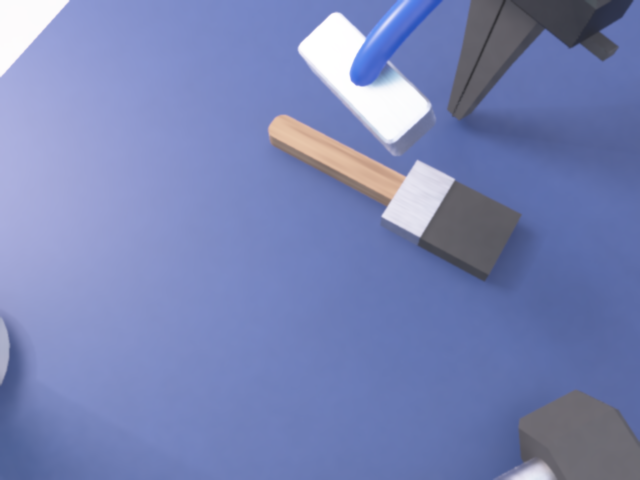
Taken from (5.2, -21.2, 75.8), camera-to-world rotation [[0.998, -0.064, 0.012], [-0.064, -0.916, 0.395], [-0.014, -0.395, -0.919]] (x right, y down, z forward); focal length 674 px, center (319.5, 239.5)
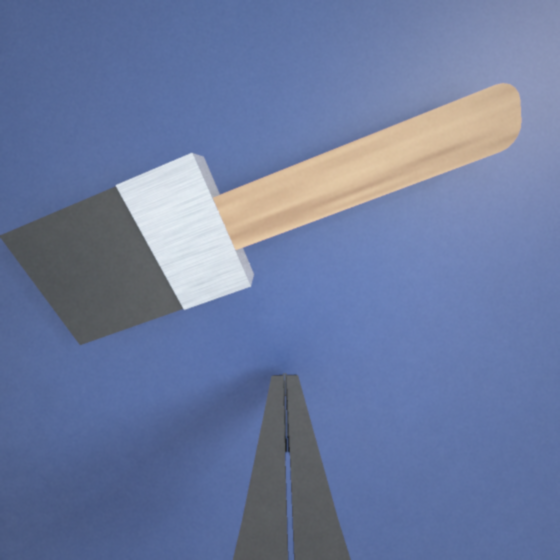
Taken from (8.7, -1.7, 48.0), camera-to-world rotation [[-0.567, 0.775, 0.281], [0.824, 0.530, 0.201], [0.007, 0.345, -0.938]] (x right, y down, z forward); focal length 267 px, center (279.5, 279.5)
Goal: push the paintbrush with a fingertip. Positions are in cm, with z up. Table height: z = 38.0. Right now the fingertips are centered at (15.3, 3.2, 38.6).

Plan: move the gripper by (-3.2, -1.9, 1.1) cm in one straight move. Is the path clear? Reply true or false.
true
